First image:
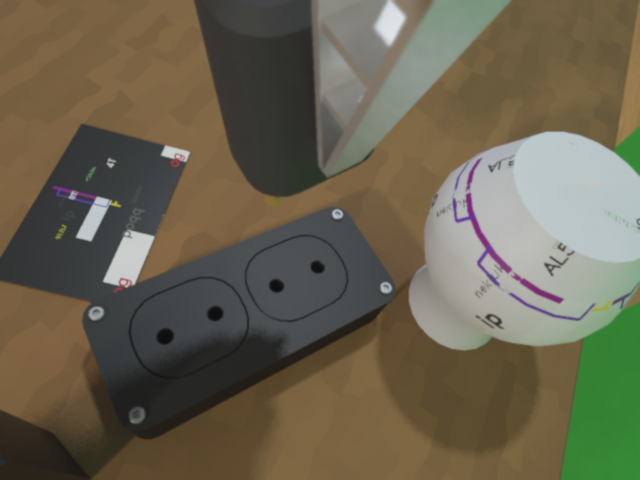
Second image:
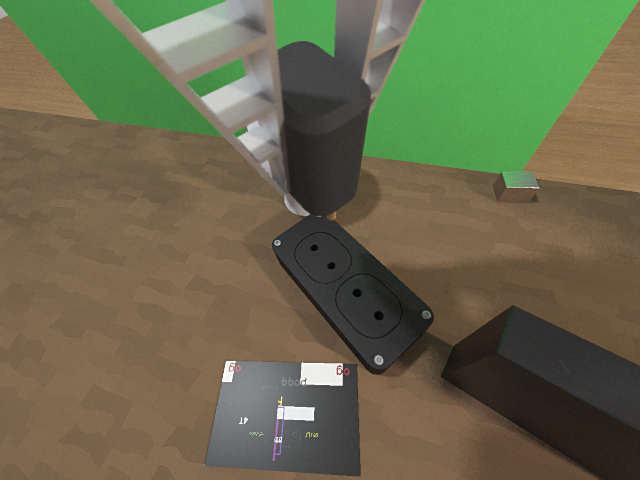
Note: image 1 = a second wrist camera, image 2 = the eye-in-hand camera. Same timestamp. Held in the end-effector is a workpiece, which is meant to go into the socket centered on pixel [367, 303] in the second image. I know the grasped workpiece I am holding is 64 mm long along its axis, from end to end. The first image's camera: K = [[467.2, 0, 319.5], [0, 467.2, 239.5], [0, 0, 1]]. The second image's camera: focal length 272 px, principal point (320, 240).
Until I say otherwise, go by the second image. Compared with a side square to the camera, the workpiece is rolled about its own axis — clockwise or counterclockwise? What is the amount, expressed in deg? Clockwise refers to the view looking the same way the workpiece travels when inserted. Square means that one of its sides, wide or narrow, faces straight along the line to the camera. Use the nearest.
Counterclockwise, 35°

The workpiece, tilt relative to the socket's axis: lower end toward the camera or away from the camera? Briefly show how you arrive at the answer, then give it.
If it were straight, the workpiece would be seen about 41° from end-on
It's seen about 31° from end-on
Its top leans 41 - 31 = 10° toward the camera, so its lower end points away from the camera
Answer: Away

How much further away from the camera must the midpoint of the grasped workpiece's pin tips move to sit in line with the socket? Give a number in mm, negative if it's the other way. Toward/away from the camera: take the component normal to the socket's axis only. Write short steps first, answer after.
The second image: lower end at (318, 203), socket at (367, 303)
The first image: lower end at (304, 185), socket at (190, 324)
Let g be the gap along the axis, d the offset away from the second image's camera, and s the offset to the right in the second image
s ≈ -23.6 mm
In the second image it looks 42.5 mm out along the axis: 0.34 g + 0.92 d + 0.19 s = 42.5
In the first image it looks 32.2 mm out along the axis: 0.33 g - 0.36 d - 0.87 s = 32.2
Solving: g = 64.9 mm, d = 27.1 mm
Answer: -27.1

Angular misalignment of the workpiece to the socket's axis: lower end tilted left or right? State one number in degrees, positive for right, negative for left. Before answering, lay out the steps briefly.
Lower end at (318, 203)
50 mm back along its center line: (311, 119)
If it were straight, that would be at (301, 102)
The difference has a component of 10.2 px right
At about 3.16 px/mm, that's 10.2 / 3.16 = 3.2 mm
Its top leans asin(3.2 / 50) = 4° that way, so its lower end points left
Answer: -4
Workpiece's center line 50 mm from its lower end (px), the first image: (301, 29)
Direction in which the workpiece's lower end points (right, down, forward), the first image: [-0.02, 0.46, 0.89]
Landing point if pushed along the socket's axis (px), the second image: (329, 265)
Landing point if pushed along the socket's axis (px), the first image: (276, 282)

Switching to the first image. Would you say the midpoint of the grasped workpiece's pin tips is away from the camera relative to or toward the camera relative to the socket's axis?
Away

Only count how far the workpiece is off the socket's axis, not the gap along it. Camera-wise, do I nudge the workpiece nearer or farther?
nearer

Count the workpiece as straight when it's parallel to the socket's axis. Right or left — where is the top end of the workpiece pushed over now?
It is pushed over to the left.

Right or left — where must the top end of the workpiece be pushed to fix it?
It must be pushed to the right.
